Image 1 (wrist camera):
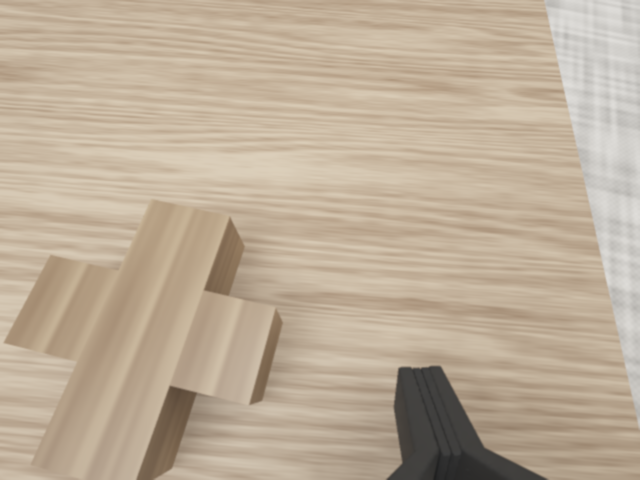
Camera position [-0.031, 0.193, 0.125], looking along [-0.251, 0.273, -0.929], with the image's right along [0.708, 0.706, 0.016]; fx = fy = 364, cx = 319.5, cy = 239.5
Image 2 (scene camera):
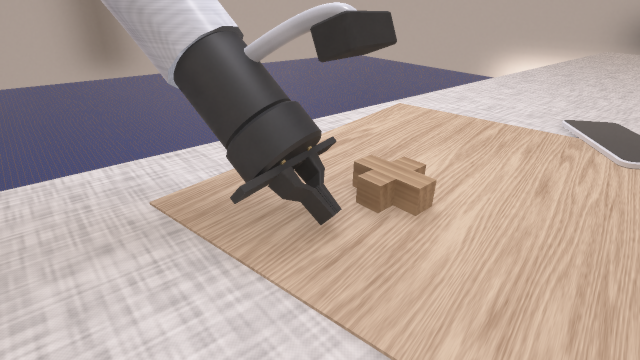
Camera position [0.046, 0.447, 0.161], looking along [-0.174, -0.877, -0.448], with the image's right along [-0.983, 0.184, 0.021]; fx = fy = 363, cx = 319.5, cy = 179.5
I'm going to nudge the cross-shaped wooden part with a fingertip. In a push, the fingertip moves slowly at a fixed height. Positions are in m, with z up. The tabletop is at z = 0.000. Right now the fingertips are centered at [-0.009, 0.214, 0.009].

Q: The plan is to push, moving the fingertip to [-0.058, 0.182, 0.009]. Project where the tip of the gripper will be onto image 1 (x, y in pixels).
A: [227, 346]

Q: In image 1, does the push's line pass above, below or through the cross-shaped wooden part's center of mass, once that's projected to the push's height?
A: Through it

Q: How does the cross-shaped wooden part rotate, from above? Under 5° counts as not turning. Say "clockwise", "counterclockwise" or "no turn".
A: no turn
